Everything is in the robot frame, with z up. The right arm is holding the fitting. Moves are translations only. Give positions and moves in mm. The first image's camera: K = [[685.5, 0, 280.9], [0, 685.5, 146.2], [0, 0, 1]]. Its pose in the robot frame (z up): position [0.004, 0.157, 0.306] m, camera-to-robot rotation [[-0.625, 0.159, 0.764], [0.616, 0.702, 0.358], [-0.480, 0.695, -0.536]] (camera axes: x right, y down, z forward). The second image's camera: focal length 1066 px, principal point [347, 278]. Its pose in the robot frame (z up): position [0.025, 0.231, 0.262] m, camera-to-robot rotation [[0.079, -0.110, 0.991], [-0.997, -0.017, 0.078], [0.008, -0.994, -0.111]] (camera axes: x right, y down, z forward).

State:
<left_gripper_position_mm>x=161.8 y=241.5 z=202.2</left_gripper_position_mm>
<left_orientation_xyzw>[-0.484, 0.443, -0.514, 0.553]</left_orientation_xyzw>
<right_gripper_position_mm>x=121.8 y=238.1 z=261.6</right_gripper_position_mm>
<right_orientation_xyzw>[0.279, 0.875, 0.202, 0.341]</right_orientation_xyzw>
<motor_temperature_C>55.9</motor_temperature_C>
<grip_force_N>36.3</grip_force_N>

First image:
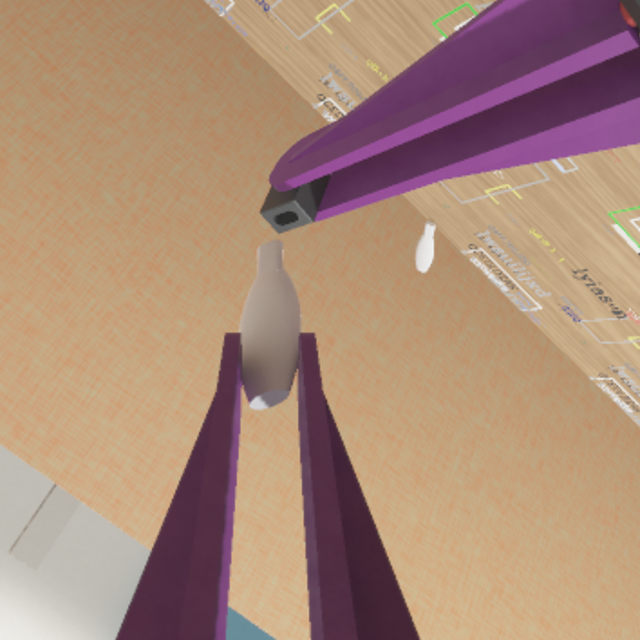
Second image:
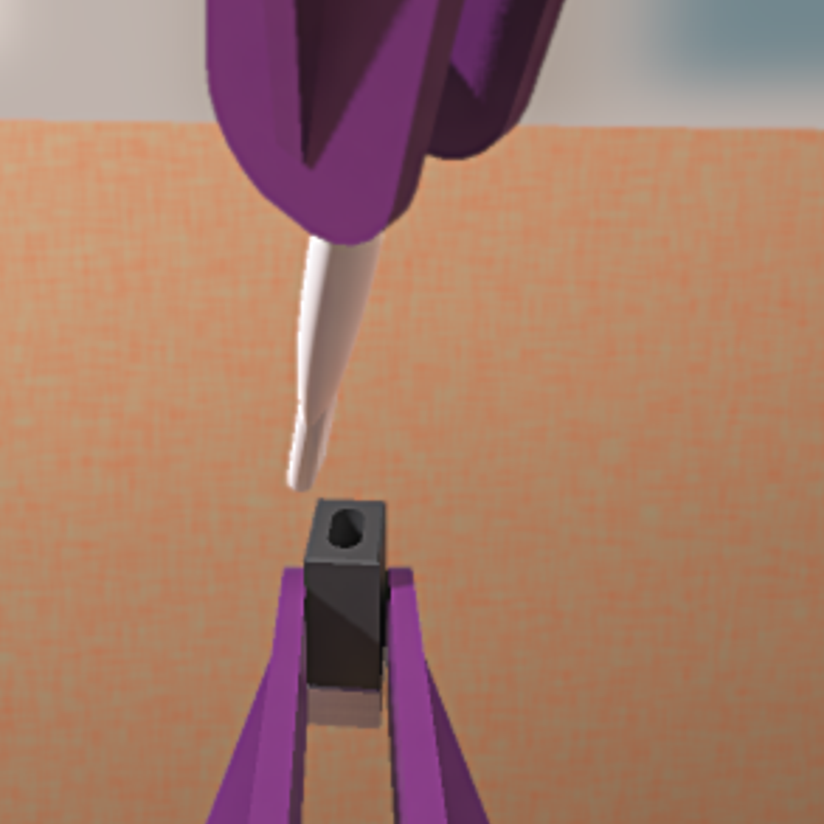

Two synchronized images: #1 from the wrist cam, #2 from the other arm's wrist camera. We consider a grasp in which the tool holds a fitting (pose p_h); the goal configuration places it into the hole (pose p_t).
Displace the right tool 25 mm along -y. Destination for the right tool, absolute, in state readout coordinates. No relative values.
x=121.8 y=213.1 z=261.6
